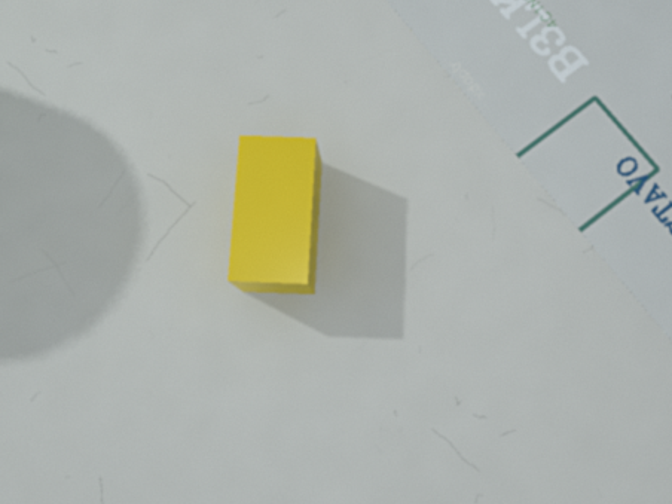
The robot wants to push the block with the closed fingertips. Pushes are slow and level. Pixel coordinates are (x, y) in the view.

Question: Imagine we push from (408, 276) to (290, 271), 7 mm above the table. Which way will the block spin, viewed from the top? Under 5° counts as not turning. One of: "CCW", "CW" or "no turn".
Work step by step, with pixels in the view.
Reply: In the view, it goes mostly left.
The center of mass is at (278, 217). Projected to the push's height, it's at (280, 221).
The push's line passes below the center of mass.
Pushing left, below the center of mass, turns it clockwise.
Answer: CW
